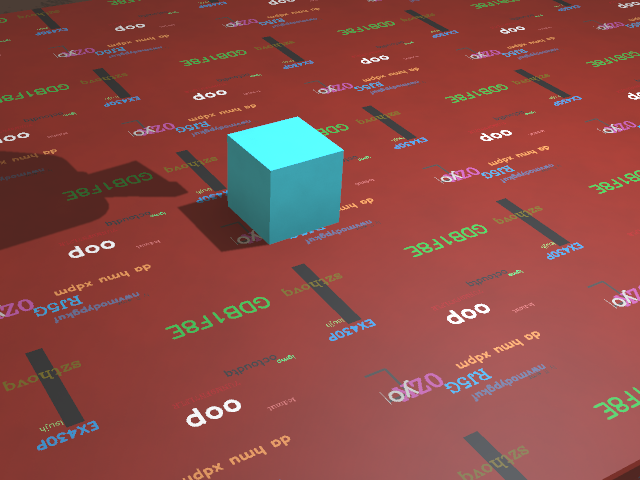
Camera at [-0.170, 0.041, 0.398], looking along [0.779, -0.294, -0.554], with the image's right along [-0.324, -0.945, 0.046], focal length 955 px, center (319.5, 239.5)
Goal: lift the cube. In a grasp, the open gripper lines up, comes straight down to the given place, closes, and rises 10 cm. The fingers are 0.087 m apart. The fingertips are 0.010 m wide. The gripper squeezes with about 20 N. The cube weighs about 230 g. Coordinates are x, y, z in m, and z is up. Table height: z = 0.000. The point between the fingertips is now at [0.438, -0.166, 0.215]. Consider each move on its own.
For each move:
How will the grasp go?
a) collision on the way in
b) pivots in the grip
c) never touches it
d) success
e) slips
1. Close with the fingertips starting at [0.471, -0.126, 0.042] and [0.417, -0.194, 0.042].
a
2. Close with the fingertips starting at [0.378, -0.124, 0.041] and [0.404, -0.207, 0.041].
c
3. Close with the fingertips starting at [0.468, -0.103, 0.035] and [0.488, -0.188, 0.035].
c
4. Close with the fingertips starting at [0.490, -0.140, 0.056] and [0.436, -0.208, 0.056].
e
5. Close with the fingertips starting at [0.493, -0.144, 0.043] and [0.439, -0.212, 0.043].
e
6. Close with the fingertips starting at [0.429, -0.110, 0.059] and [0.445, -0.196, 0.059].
d
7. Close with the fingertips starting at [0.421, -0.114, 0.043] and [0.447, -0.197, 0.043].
d
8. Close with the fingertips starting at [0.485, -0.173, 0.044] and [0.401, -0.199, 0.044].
d
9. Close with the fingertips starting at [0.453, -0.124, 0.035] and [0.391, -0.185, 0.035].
a
